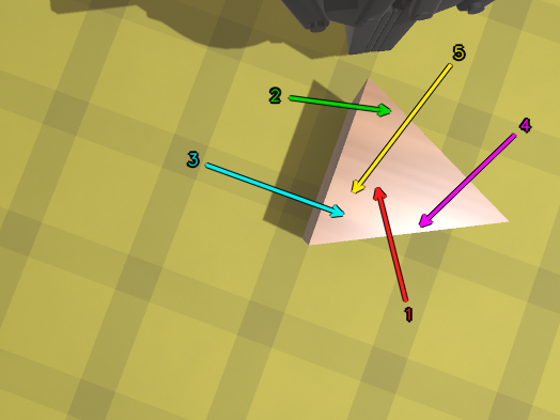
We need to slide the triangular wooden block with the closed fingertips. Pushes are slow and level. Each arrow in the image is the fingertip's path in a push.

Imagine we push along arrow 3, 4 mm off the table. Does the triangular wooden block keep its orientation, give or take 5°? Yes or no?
No
